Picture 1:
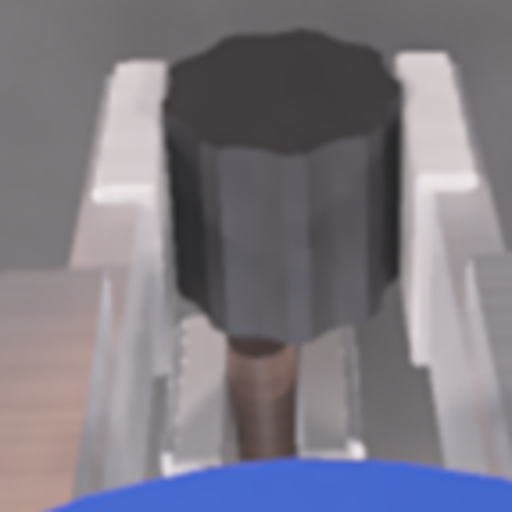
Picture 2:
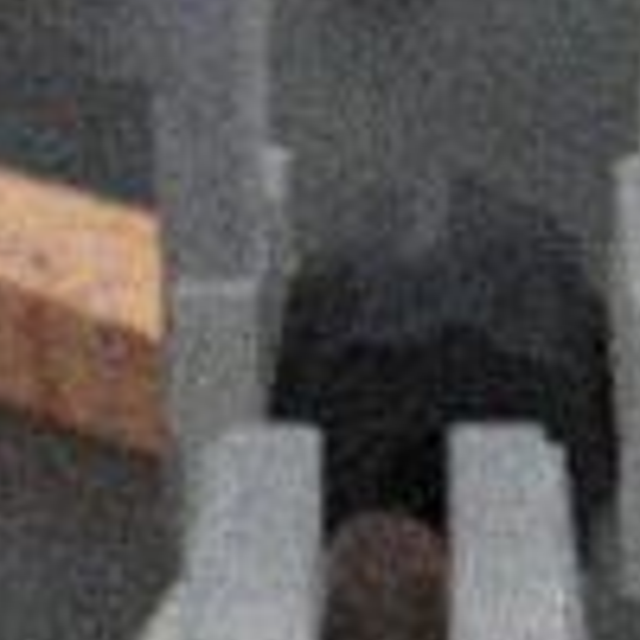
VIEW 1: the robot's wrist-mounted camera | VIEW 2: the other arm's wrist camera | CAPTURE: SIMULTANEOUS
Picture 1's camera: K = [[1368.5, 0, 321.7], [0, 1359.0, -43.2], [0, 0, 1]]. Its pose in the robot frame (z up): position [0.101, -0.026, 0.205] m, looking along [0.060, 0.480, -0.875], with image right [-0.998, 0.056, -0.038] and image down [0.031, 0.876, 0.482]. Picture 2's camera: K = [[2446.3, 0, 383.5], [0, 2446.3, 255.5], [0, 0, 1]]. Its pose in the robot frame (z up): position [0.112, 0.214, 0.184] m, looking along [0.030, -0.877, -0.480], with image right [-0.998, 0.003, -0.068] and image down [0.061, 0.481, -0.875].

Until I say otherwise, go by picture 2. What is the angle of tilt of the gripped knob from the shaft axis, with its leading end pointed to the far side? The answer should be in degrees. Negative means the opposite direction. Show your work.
Leading end at [439, 478]
20 mm back along its center line: [444, 339]
If it were straight, that would be at [433, 338]
The difference has a component of 0.8 px to the far side
At about 11.71 px/mm, that's 0.8 / 11.71 = 0.1 mm
Its rear end leans asin(0.1 / 20) = 0° that way
Final answer: 0
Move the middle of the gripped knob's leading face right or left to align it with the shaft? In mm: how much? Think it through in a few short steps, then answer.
Leading end at [439, 478], shaft at [383, 563]
Gap along the axis ≈ 9.5 mm
Pushed straight on, it lands at [442, 556]
Its miss has a component of 58.5 px right
Scale that way ≈ 15.51 px/mm
Offset = 58.5 / 15.51 = 3.8 mm
Final answer: left, 3.8 mm
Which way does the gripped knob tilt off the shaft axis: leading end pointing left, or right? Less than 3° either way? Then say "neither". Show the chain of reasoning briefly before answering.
Leading end at [439, 478]
20 mm back along its center line: [444, 339]
If it were straight, that would be at [433, 338]
The difference has a component of 10.9 px right
At about 13.3 px/mm, that's 10.9 / 13.3 = 0.8 mm
Its rear end leans asin(0.8 / 20) = 2° that way, so its leading end points left
Final answer: neither
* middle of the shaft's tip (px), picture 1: [259, 334]
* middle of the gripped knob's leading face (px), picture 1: [287, 268]
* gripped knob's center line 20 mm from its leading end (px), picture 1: [282, 114]
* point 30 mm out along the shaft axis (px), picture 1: [237, 110]
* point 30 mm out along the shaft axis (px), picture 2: [383, 342]
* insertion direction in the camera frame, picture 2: [0.00, 0.44, -0.90]
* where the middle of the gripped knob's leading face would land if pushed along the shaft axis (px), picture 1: [293, 335]
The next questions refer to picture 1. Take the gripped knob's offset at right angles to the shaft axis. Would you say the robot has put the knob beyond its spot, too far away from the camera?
No
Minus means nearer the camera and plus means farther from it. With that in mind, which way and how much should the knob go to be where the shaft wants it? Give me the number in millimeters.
+0.8 mm
